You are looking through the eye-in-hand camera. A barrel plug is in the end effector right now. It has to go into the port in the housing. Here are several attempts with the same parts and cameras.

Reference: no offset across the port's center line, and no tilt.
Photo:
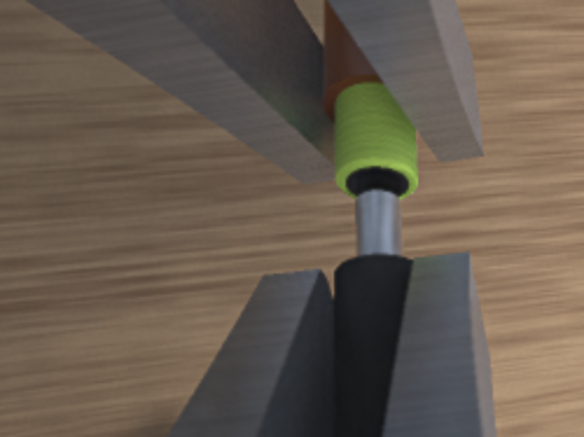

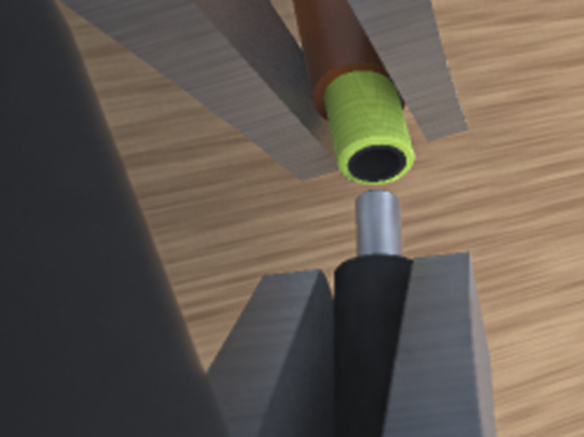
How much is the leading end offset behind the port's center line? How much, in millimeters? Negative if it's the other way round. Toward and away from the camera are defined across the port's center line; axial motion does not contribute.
-3.9
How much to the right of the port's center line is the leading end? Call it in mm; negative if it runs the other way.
-0.9
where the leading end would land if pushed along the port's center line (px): (366, 146)
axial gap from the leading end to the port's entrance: 8.3 mm

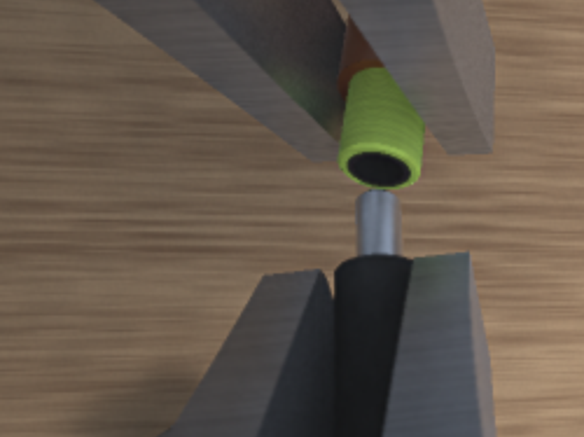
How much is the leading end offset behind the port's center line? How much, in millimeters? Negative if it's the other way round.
1.3
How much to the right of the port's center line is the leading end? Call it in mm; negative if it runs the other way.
0.3
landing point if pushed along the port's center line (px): (380, 175)
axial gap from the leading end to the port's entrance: 3.2 mm

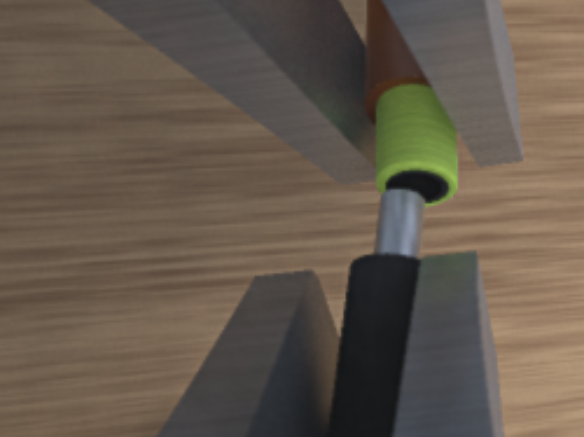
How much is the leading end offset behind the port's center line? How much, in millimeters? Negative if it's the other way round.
1.4
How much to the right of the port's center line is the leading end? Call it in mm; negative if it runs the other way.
-1.7
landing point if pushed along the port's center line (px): (403, 192)
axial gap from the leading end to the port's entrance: 0.3 mm

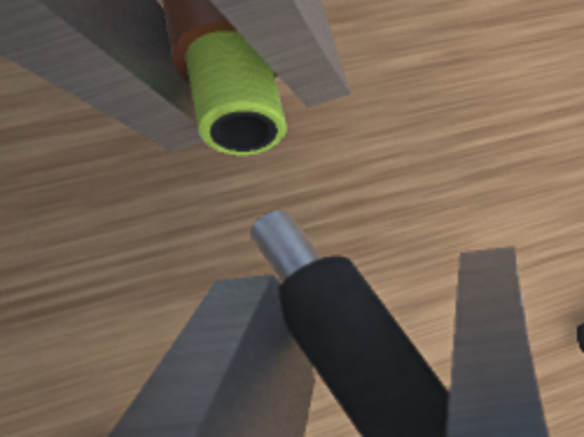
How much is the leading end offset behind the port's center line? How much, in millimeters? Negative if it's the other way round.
2.1
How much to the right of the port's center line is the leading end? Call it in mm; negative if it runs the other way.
0.6
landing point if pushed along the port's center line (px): (251, 142)
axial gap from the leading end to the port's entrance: 12.5 mm

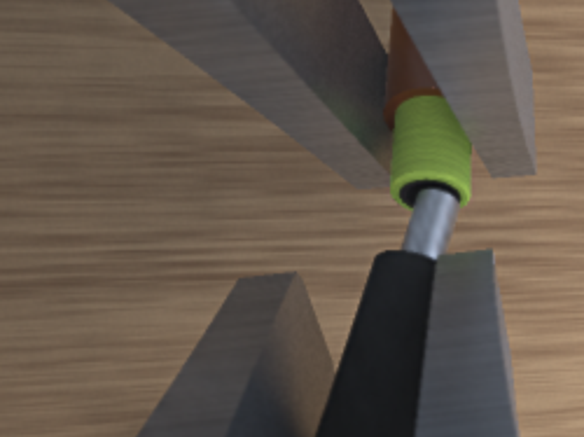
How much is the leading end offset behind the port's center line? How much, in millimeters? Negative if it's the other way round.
-1.1
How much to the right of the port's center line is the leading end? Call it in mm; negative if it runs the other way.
1.3
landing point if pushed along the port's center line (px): (440, 192)
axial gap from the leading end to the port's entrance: 0.6 mm

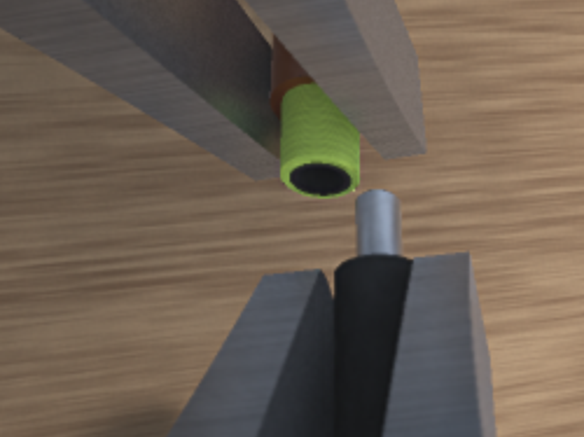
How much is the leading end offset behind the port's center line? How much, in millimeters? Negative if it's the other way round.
-6.6
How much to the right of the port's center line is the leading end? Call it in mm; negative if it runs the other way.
7.1
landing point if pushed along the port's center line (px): (376, 153)
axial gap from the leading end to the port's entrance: 6.6 mm
